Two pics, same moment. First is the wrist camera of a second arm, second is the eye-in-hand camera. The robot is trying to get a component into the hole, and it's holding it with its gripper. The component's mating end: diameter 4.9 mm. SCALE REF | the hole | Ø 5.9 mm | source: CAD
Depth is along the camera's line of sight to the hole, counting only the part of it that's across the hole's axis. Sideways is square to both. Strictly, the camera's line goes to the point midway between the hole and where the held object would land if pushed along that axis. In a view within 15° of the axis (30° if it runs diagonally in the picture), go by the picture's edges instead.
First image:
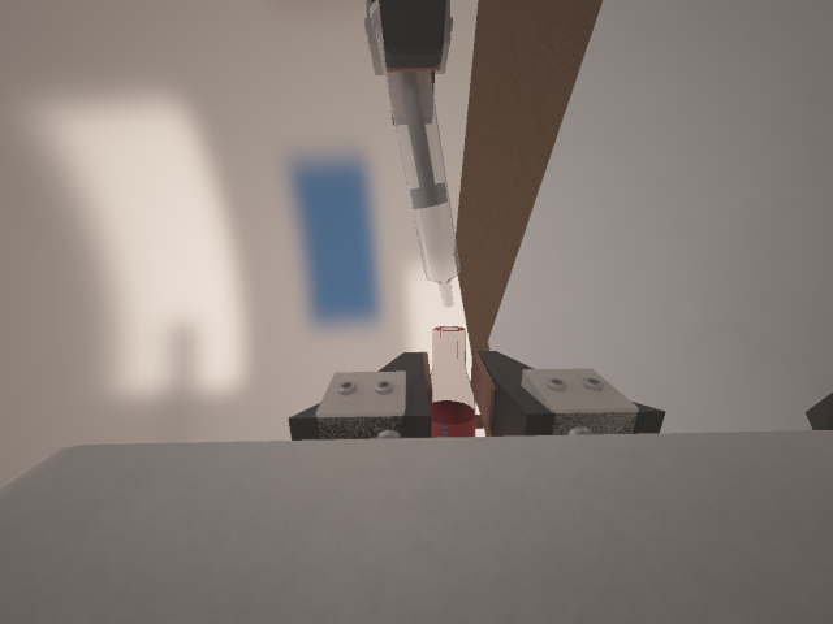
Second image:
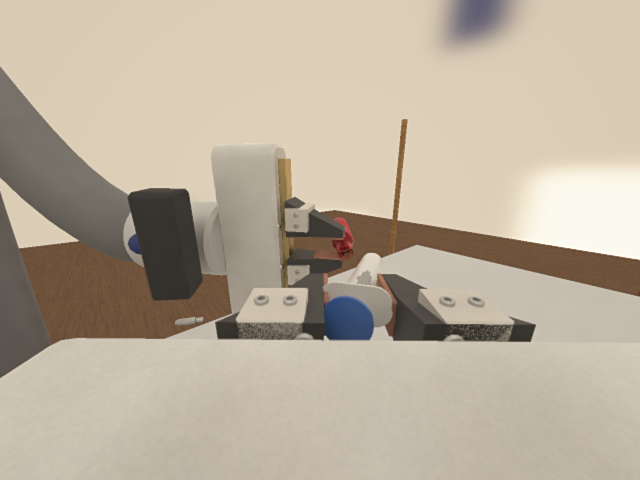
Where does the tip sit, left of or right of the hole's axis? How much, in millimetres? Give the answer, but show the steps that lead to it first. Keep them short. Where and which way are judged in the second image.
Tip at [373, 258], hole at [345, 253]
Gap along the axis ≈ 5.7 mm
Pushed straight in, it lands at [371, 255]
Its miss has a component of 23.4 px right
Scale that way ≈ 1.37 px/mm
Offset = 23.4 / 1.37 = 17.1 mm
Answer: right, 17.1 mm
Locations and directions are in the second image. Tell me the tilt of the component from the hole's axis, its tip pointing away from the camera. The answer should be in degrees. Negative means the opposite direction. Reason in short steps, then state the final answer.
Tip at [373, 258]
50 mm back along its center line: [365, 276]
If it were straight, that would be at [393, 297]
The difference has a component of 25.2 px closer to the camera
At about 1.71 px/mm, that's 25.2 / 1.71 = 14.7 mm
Its back end leans asin(14.7 / 50) = 17° that way, so its tip points farther from the camera
Answer: 17
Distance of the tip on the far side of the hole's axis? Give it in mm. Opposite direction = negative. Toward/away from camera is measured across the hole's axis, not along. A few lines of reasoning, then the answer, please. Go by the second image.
The second image: tip at [373, 258], hole at [345, 253]
The first image: tip at [448, 305], hole at [449, 328]
Let g be the gap along the axis, d the offset away from the second image's camera, and s the offset to the right in the second image
s ≈ 17.1 mm
In the second image it looks 8.8 mm out along the axis: 0.38 g + 0.92 d - 0.12 s = 8.8
In the first image it looks 9.1 mm out along the axis: 0.98 g + 0.09 d + 0.16 s = 9.1
Solving: g = 5.6 mm, d = 9.5 mm
Answer: 9.5
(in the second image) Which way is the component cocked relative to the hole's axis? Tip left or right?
right
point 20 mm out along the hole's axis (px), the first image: [449, 268]
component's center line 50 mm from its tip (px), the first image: [424, 168]
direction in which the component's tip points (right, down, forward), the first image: [0.20, 0.89, 0.41]
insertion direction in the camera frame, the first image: [0.01, 0.99, 0.13]
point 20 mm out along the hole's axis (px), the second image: [348, 264]
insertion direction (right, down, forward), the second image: [0.01, -0.32, 0.95]
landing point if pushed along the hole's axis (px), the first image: [448, 319]
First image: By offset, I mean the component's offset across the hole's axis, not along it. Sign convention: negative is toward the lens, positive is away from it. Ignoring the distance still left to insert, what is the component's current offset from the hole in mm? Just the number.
19.5
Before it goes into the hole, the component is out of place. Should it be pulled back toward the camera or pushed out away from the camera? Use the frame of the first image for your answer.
Pulled back
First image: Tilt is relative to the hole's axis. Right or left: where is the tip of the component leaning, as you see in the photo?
right
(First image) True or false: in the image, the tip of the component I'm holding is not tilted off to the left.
True
